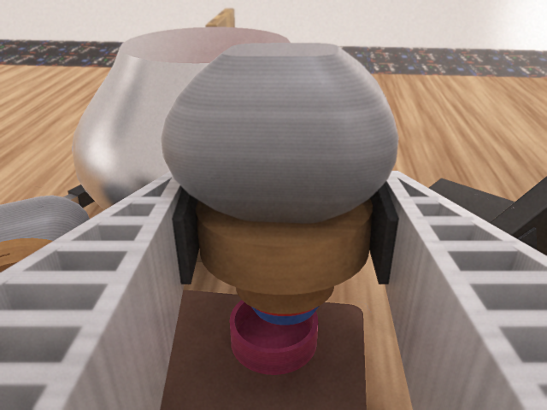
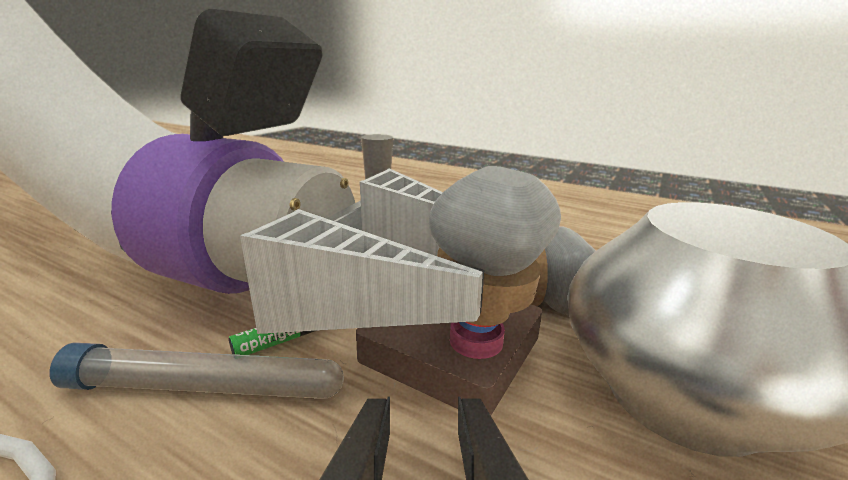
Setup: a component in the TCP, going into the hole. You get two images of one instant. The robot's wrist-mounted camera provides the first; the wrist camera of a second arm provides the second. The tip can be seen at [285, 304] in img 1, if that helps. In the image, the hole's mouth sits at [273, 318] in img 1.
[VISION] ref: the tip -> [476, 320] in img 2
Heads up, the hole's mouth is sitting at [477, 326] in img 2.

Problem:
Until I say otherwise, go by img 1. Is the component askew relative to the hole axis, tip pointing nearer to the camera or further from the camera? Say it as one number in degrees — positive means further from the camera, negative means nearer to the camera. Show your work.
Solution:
Tip at [285, 304]
50 mm back along its center line: [282, 104]
If it were straight, that would be at [287, 110]
The difference has a component of 7.3 px further from the camera
At about 1.66 px/mm, that's 7.3 / 1.66 = 4.4 mm
Its upper end leans asin(4.4 / 50) = 5° that way, so its tip points nearer to the camera
=> -5

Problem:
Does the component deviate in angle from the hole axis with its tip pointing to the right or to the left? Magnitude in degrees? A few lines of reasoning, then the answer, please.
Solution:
Tip at [285, 304]
50 mm back along its center line: [282, 104]
If it were straight, that would be at [287, 110]
The difference has a component of 4.5 px to the left
At about 5.03 px/mm, that's 4.5 / 5.03 = 0.9 mm
Its upper end leans asin(0.9 / 50) = 1° that way, so its tip points to the right
=> right, 1°

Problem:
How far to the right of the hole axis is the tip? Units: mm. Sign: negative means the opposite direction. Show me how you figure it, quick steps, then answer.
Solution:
Tip at [285, 304], hole at [273, 318]
Gap along the axis ≈ 4.5 mm
Pushed straight in, it lands at [284, 318]
Its miss has a component of 11.1 px to the right
Scale that way ≈ 3.97 px/mm
Offset = 11.1 / 3.97 = 2.8 mm
=> 2.8
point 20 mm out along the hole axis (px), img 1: [273, 254]
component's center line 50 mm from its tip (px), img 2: [499, 204]
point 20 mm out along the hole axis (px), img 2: [481, 284]
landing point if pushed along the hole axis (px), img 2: [475, 330]

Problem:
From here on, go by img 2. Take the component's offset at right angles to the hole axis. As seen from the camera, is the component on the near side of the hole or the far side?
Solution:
near

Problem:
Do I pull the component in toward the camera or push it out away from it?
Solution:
Push it out away from the camera, 2.7 mm.

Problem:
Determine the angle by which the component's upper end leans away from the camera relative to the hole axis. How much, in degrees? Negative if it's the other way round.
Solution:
0

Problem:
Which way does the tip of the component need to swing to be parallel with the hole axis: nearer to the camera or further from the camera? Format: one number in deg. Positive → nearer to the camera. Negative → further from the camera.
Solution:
0
